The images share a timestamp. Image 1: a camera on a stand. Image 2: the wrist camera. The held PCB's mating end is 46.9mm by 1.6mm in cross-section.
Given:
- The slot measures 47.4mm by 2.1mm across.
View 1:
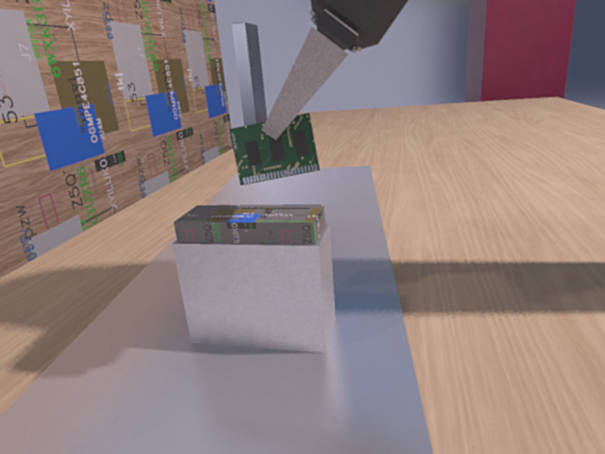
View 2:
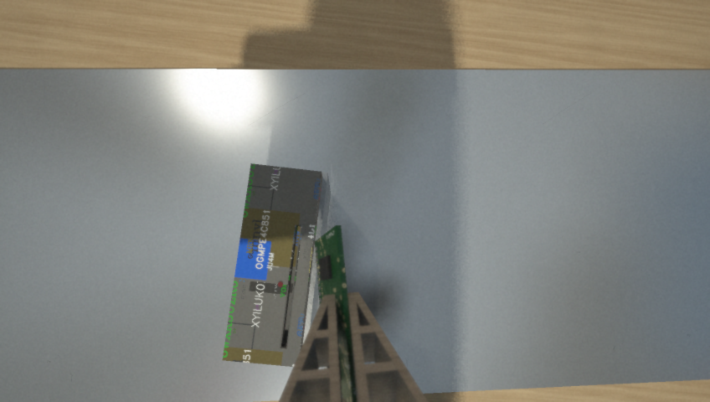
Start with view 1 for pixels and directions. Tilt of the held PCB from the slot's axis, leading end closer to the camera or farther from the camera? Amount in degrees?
closer, 16 degrees
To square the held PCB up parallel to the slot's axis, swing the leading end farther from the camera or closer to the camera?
farther
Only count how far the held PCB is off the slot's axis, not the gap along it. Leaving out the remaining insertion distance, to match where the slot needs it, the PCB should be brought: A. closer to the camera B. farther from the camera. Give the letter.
A
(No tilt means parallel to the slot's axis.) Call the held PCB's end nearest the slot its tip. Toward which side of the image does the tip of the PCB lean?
Right
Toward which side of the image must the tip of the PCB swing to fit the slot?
Left
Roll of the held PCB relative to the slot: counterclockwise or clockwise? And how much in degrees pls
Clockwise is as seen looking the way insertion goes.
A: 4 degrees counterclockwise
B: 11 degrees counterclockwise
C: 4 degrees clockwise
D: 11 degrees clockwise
B
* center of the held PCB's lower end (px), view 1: (280, 178)
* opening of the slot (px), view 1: (268, 208)
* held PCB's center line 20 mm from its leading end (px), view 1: (273, 143)
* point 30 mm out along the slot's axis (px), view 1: (262, 155)
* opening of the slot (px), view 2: (291, 285)
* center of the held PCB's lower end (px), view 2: (321, 306)
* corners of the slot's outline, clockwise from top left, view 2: (296, 225), (301, 226), (286, 347), (280, 347)
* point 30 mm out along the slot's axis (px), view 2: (278, 297)
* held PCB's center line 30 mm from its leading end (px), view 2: (343, 310)
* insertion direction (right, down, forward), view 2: [-0.05, 0.12, 0.99]
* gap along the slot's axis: 13.8 mm
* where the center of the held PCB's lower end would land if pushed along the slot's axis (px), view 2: (323, 300)
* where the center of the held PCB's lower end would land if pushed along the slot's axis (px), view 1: (282, 200)
